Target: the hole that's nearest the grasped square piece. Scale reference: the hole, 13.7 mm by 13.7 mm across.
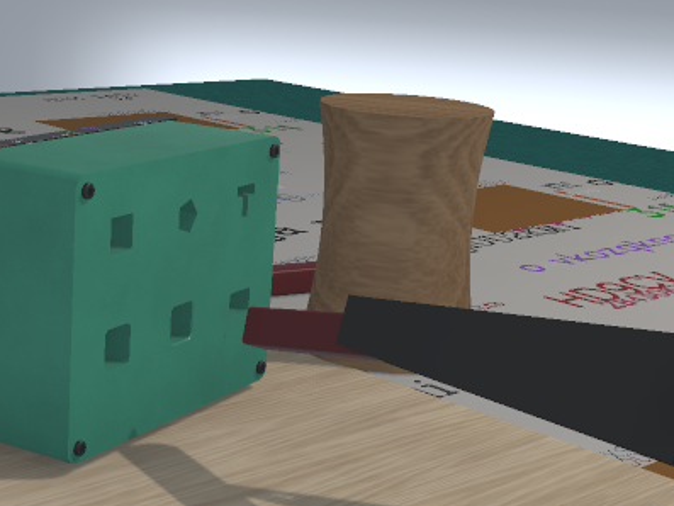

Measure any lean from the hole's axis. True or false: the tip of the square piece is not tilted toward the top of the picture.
True
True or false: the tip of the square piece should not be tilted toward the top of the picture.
False
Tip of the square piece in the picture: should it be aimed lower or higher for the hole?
higher
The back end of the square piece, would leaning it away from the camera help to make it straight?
Yes
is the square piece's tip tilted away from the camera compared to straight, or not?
yes
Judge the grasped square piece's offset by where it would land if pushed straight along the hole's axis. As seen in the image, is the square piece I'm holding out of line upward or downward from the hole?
upward
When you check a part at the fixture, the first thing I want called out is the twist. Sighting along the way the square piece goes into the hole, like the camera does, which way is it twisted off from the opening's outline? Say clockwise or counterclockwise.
clockwise
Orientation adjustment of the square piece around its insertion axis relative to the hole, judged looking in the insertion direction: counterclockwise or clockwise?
counterclockwise
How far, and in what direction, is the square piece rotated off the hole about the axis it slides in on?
21 degrees clockwise
